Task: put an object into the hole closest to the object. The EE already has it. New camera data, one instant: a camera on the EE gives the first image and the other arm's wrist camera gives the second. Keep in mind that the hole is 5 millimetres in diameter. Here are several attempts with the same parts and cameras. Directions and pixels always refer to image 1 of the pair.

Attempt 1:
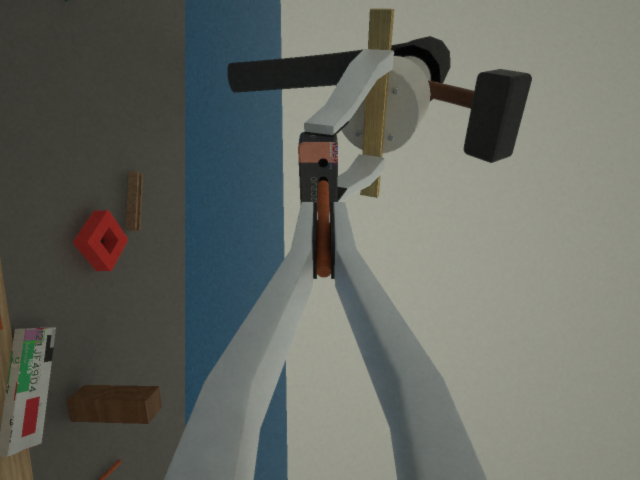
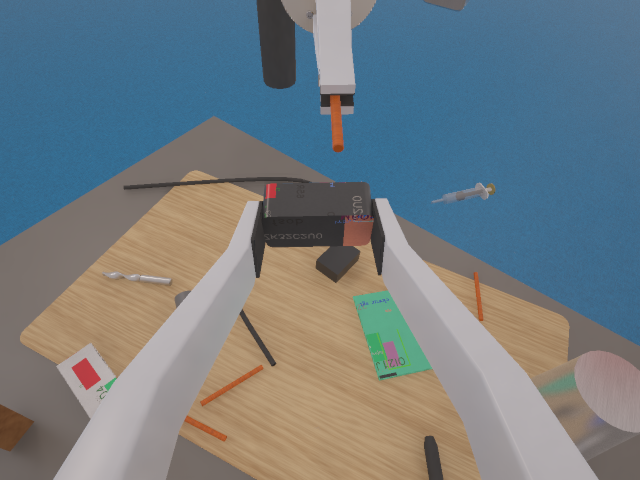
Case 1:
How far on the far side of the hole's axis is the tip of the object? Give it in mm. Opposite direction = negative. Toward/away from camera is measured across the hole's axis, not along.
0.0
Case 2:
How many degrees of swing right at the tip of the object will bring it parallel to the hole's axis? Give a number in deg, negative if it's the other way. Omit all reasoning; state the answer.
0.0
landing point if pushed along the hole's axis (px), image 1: [323, 163]

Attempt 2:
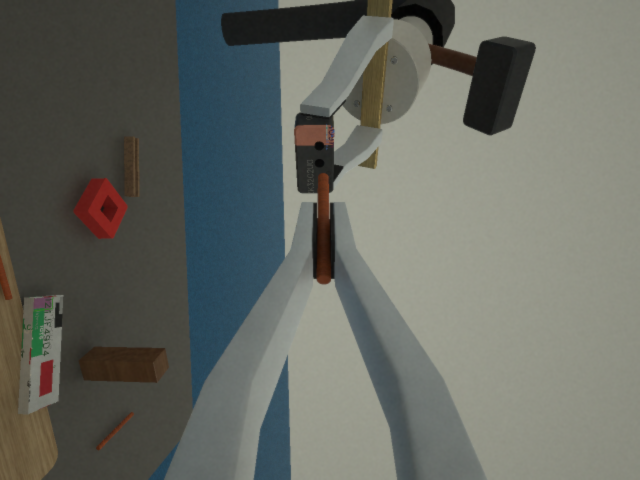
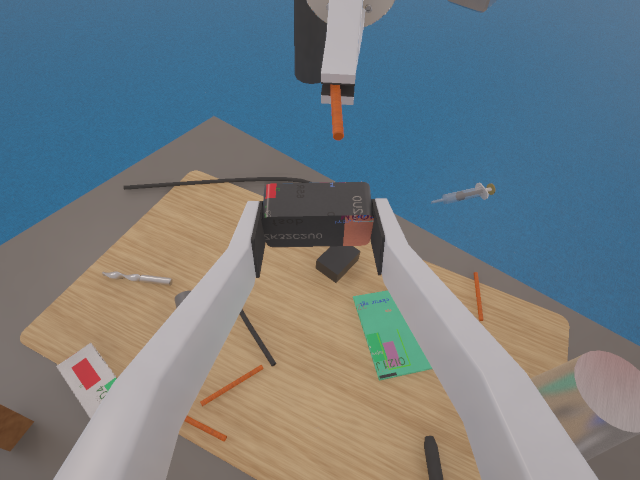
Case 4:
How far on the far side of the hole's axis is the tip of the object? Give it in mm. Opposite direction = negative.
-0.3
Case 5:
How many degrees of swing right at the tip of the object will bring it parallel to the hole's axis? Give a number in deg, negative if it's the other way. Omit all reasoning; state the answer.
0.0
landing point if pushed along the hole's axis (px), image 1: [323, 145]

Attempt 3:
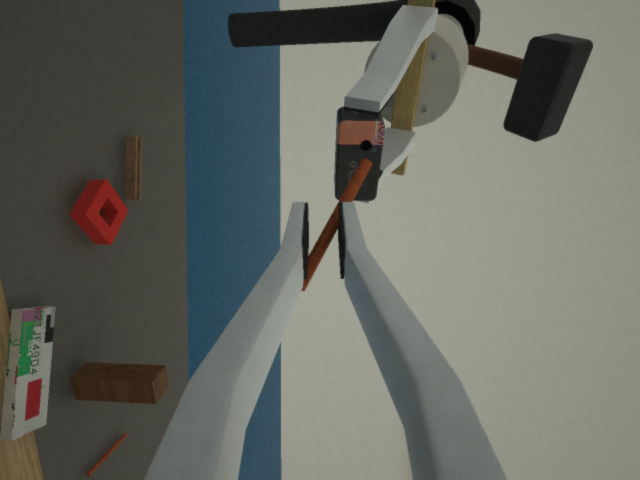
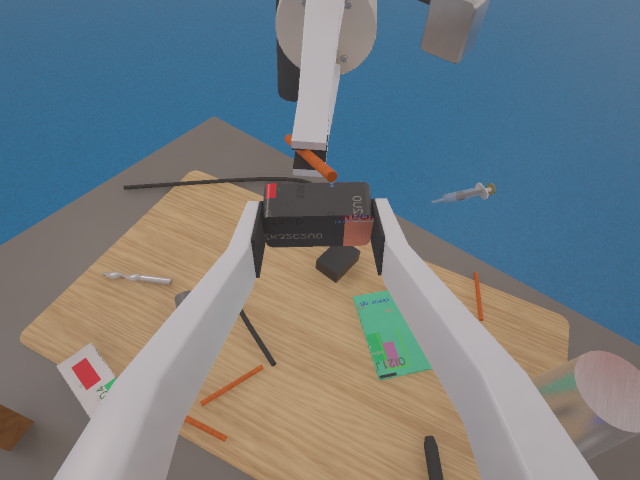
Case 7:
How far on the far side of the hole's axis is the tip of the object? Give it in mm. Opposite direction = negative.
+3.0
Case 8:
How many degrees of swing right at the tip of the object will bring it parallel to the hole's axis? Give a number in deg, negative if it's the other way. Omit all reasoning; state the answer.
-29.6
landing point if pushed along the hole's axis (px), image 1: [365, 152]
